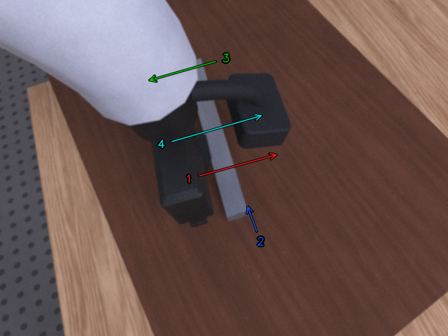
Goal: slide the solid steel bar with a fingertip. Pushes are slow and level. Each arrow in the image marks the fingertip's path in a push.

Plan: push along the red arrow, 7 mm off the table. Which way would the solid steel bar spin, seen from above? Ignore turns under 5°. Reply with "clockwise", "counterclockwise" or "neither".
counterclockwise
